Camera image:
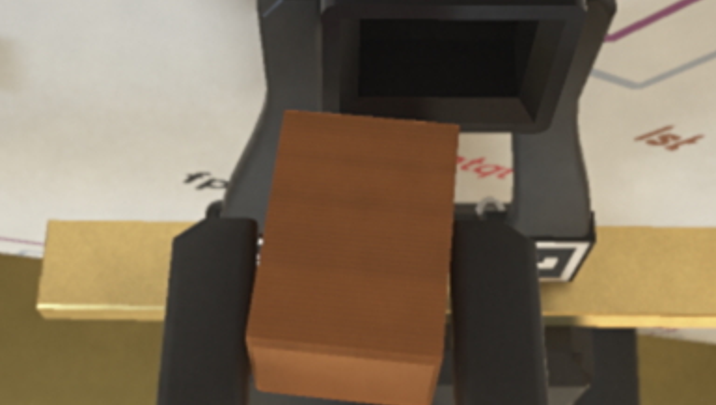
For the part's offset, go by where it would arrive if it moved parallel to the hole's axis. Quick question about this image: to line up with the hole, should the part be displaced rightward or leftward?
It should be displaced rightward.
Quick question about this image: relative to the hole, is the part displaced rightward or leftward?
It's displaced leftward.
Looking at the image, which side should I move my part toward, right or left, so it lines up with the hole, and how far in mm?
Right, 6.7 mm
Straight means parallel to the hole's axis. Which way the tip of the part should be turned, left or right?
It should be turned to the left.
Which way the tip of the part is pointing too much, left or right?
It points too much to the right.
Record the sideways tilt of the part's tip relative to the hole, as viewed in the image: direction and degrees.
Right, 6°
